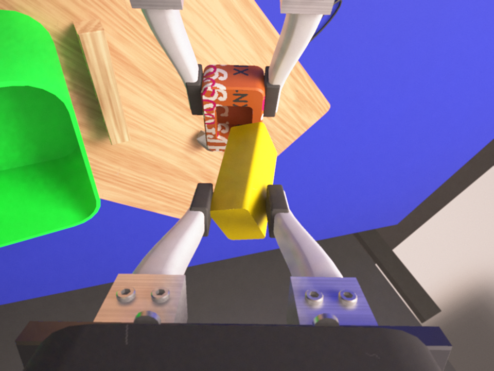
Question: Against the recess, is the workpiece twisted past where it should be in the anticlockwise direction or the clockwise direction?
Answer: anticlockwise
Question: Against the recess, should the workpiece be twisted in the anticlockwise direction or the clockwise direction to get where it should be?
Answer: clockwise
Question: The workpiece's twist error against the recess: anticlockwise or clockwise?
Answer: The twist error is anticlockwise.
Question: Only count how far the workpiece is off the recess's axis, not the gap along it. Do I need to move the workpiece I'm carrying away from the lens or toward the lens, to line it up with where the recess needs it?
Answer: I need to move it toward the lens.
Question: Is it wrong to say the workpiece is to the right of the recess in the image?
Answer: No
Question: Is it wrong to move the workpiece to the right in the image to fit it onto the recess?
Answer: Yes
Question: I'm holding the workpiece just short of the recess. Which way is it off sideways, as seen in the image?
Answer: Right.
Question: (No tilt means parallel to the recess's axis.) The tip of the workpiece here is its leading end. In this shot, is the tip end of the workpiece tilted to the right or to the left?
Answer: It's tilted to the right.
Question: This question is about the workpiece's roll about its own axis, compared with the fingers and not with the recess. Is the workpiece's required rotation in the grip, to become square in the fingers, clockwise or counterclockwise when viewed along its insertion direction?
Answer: Clockwise
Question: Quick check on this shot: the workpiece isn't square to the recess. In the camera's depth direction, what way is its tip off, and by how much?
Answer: Away from the camera, 3.4°
